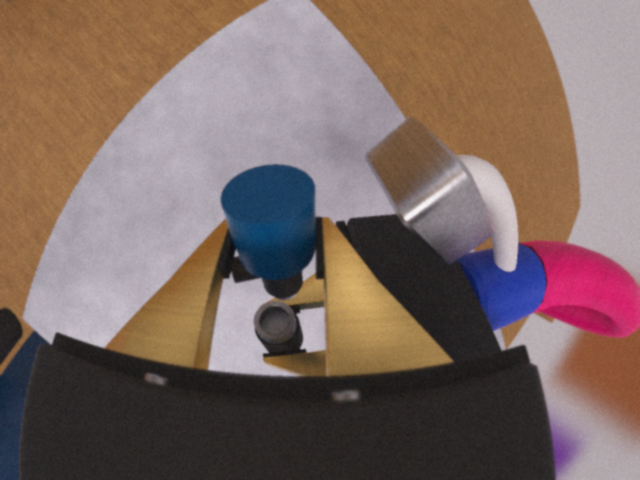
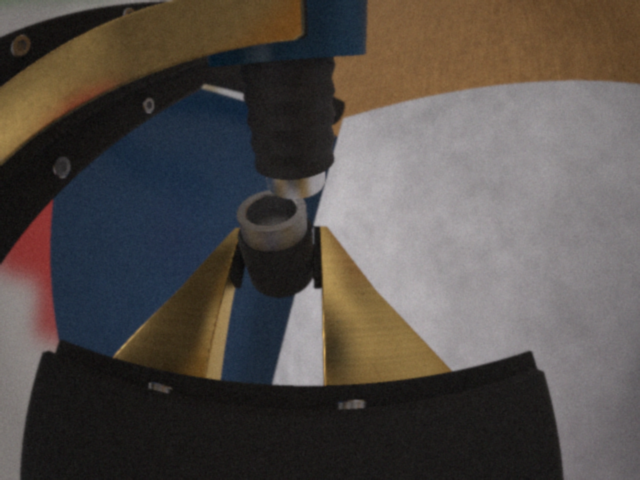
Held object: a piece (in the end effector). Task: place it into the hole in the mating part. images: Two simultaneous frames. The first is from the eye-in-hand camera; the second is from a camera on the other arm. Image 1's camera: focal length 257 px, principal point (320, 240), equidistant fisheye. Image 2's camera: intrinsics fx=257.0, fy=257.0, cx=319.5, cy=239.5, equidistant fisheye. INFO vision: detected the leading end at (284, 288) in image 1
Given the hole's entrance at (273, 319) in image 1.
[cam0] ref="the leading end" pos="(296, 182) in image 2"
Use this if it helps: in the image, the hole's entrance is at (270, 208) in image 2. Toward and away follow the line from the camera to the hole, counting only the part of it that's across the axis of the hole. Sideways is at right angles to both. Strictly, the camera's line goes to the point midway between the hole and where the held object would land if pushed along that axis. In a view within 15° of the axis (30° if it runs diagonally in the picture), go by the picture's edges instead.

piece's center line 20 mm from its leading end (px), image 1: (278, 258)
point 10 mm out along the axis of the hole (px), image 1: (269, 309)
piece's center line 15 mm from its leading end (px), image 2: (290, 113)
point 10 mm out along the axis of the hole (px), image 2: (265, 174)
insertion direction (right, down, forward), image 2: [0.01, 0.73, 0.68]
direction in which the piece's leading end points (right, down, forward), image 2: [0.02, 0.70, 0.72]
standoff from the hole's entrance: 0.012 m
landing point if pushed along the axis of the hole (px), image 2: (299, 225)
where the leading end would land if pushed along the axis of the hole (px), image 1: (288, 301)
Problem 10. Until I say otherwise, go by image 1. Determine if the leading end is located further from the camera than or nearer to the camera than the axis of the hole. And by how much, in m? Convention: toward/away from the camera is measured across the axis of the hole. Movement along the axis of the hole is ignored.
0.006 m further
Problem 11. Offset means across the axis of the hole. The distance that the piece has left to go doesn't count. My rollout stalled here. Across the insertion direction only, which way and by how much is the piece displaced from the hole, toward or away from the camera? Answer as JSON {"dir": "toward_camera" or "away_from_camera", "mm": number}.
{"dir": "away_from_camera", "mm": 6}
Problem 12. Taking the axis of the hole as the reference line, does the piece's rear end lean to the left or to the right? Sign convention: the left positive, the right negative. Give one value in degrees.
-3
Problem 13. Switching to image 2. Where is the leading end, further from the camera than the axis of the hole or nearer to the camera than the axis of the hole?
nearer
